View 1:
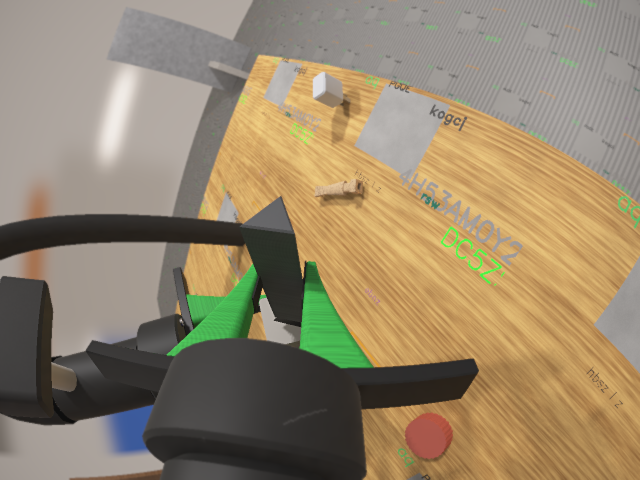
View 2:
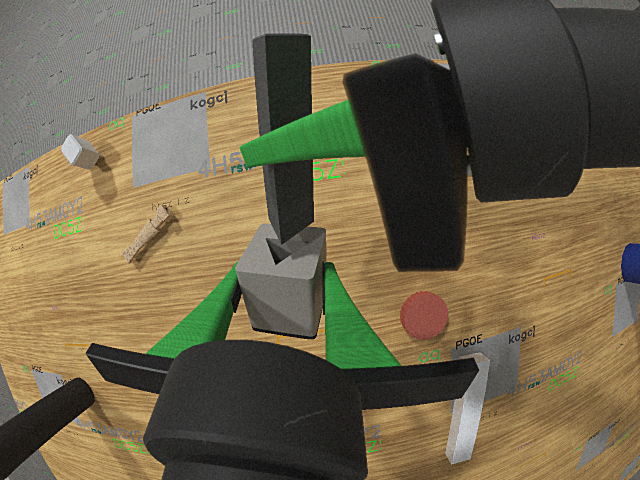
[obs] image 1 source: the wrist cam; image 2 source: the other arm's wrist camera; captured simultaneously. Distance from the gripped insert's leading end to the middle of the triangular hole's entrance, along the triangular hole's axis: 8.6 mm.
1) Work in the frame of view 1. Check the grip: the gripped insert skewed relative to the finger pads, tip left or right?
right

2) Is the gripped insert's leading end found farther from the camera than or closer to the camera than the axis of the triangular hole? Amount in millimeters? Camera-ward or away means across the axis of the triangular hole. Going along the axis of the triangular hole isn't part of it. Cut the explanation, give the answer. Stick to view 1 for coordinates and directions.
closer, 2.3 mm

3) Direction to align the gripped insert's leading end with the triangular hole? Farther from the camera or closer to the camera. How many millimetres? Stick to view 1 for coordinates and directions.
farther, 2.3 mm
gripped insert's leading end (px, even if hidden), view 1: (295, 311)
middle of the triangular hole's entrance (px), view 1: (292, 315)
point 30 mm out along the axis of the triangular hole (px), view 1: (286, 289)
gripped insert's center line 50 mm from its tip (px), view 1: (281, 259)
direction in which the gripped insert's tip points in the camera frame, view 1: [0.04, 0.63, 0.77]
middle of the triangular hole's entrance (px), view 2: (283, 247)
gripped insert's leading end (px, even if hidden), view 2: (288, 229)
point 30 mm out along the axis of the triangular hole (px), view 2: (276, 183)
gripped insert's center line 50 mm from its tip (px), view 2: (279, 107)
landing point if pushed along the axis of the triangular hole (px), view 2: (289, 245)
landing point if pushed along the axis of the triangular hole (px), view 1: (296, 318)

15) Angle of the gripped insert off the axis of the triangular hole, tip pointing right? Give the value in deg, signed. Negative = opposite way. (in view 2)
-0.4
